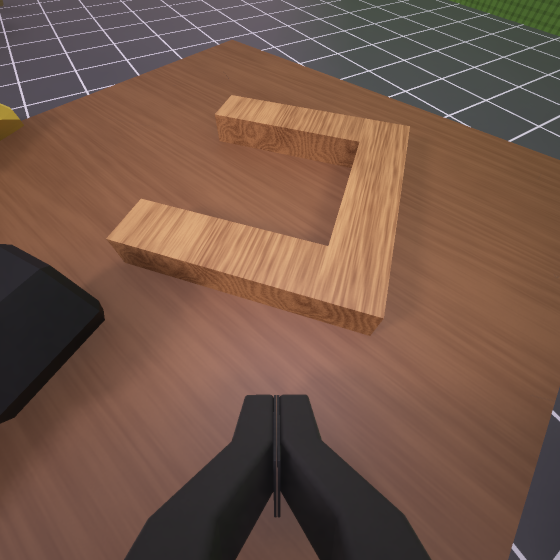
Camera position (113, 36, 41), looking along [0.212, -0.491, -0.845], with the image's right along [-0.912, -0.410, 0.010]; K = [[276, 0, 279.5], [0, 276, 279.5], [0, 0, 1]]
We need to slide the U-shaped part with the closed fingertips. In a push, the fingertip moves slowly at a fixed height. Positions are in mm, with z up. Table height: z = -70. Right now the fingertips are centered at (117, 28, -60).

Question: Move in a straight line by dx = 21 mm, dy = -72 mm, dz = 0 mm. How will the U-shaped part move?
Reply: It slides along with almost no turn.

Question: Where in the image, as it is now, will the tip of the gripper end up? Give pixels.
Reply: (299, 245)

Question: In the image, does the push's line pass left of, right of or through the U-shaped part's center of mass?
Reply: Through it
